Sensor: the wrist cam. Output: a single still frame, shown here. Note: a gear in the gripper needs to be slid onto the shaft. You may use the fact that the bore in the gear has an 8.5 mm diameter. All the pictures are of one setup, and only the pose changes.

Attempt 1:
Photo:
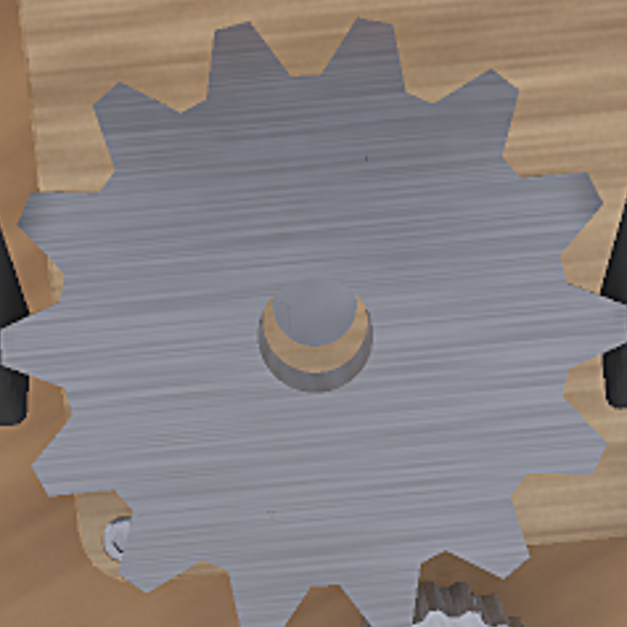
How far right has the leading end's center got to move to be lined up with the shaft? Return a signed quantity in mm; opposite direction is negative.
0.0
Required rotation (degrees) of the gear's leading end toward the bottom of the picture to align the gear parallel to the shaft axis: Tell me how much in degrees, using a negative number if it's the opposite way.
0.0
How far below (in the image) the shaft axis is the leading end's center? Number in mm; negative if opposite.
0.0

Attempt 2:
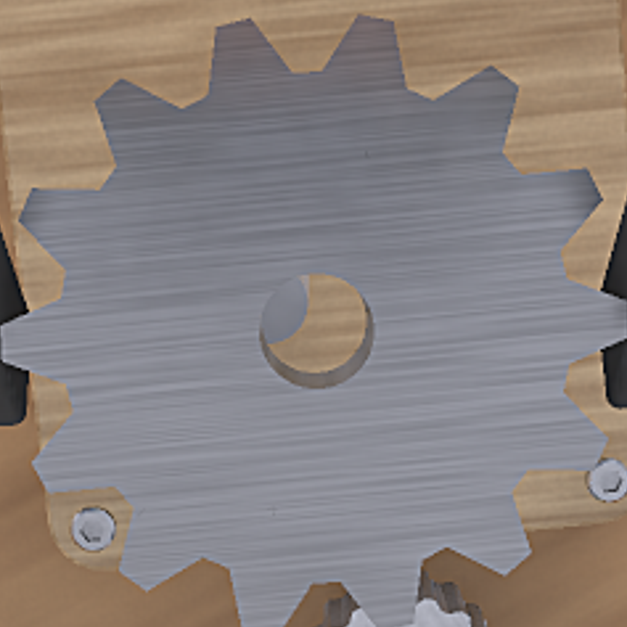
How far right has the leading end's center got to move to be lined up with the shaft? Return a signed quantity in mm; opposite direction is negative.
-4.4
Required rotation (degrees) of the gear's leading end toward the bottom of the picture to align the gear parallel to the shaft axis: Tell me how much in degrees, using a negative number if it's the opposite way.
-1.9
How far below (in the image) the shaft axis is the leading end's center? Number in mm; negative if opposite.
-0.5

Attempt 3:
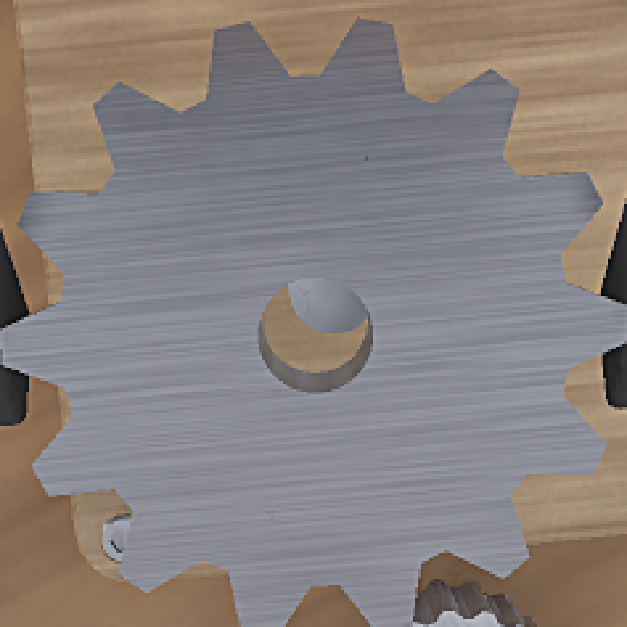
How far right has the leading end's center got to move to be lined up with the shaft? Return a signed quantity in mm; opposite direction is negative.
1.8
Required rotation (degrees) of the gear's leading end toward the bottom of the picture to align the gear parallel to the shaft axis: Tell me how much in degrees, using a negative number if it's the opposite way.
-0.1
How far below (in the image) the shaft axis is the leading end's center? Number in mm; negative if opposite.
1.9

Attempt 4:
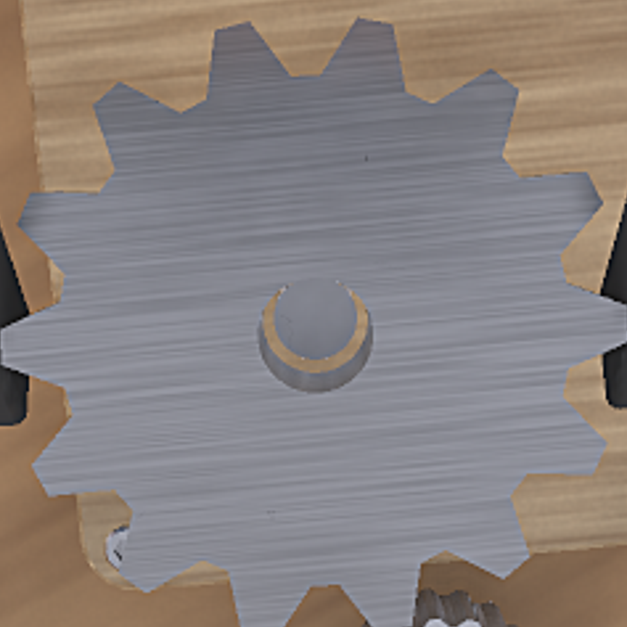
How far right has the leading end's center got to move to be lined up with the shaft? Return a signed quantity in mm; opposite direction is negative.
0.1
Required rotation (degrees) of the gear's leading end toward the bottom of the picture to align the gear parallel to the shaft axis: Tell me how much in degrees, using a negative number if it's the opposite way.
0.0
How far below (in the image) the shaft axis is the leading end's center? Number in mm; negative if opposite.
-1.4

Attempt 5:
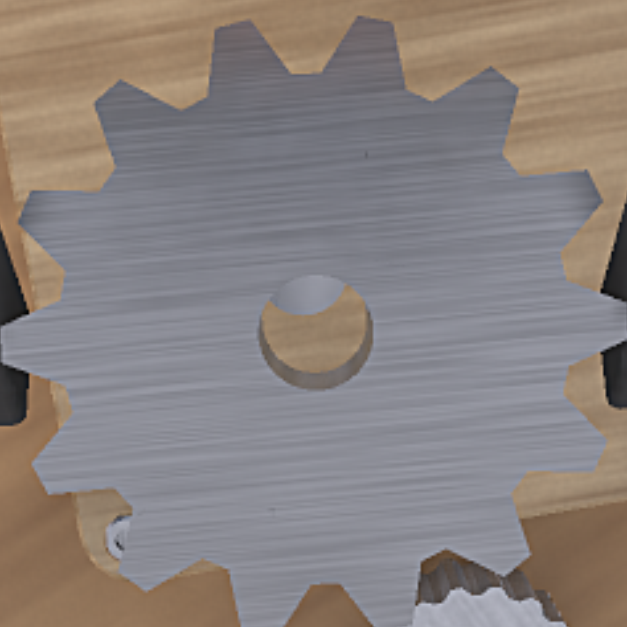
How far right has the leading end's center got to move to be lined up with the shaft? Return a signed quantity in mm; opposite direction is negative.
-1.0
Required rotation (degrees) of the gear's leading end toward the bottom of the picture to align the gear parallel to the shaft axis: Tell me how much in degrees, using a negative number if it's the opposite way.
-0.9
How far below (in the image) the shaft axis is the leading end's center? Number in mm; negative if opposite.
3.5

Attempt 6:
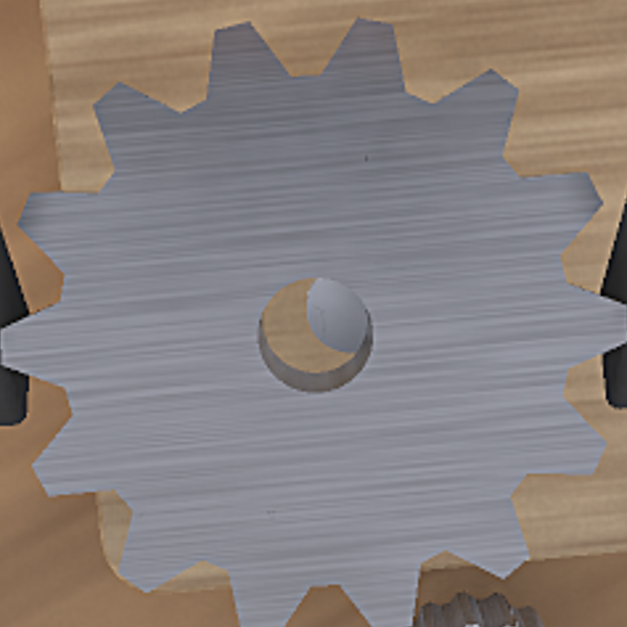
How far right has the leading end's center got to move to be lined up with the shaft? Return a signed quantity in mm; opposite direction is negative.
3.0
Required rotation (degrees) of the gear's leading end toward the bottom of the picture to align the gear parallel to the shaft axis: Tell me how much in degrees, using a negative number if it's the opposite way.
-0.4
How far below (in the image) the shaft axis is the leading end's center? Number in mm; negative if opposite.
0.1

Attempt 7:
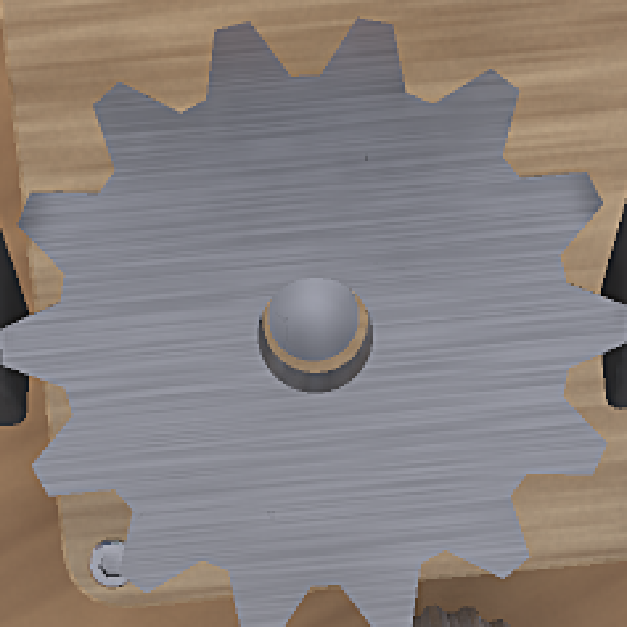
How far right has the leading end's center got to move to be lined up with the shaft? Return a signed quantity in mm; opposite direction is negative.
-0.1
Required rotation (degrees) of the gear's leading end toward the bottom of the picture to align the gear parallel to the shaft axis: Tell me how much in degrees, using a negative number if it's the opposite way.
0.0
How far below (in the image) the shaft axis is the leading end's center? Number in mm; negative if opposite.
-0.1

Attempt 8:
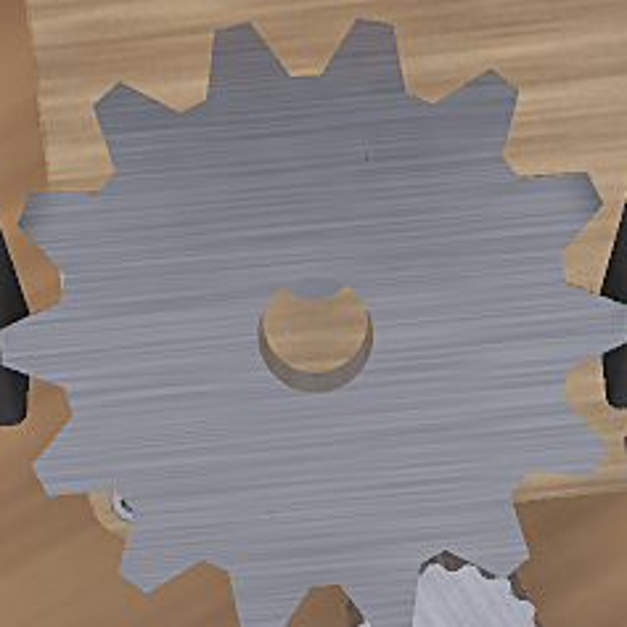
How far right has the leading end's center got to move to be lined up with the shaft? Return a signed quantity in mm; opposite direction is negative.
-0.1
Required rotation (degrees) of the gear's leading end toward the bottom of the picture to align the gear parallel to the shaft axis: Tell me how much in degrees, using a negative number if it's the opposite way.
0.0
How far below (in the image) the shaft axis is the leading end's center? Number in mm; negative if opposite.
3.7
